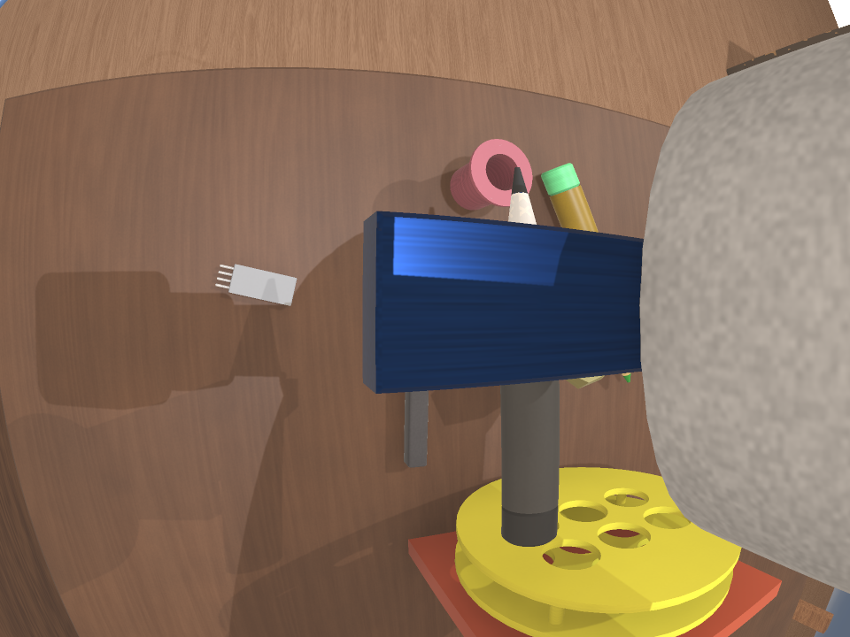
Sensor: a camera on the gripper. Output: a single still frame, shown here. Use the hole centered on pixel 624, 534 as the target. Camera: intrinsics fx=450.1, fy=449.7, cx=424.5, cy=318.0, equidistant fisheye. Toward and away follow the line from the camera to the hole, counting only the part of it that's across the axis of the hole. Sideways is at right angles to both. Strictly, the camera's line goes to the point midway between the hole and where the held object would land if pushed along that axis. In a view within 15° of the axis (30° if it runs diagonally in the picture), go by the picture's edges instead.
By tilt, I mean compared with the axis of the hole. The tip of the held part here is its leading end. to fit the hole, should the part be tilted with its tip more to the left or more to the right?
left
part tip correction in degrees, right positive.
-4
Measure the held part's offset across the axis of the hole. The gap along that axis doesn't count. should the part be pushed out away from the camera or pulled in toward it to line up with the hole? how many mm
pushed out away from the camera, 30.8 mm
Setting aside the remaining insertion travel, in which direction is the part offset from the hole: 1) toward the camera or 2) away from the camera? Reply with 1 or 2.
1
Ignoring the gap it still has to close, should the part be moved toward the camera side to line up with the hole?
No
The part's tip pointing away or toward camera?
toward
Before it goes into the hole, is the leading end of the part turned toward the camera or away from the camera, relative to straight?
toward
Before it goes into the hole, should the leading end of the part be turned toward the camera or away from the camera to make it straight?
away
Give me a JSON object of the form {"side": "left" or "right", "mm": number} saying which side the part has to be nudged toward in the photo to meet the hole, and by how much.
{"side": "right", "mm": 32.1}
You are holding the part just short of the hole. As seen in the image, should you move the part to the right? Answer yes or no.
Yes
